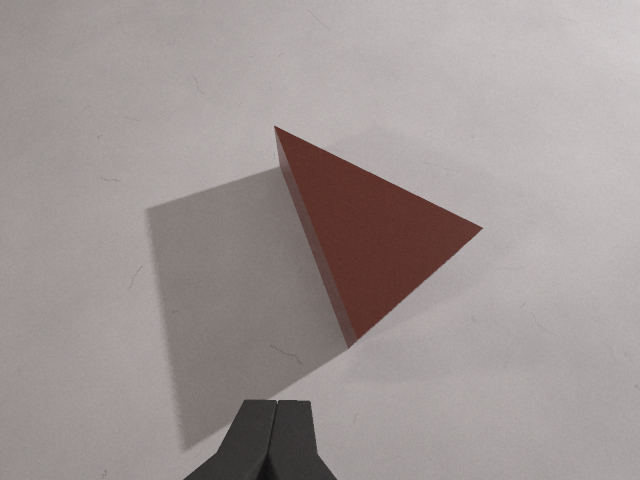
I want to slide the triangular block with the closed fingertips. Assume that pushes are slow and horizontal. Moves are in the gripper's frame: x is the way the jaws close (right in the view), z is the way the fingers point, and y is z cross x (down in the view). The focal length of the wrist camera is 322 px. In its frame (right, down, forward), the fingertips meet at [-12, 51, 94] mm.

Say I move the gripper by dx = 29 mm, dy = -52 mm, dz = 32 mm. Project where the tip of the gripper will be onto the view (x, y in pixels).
[367, 230]

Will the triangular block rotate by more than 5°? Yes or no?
Yes

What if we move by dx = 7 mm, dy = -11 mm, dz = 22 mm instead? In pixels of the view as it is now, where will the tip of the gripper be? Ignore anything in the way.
[303, 346]

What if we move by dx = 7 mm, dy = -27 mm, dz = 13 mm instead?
[305, 310]
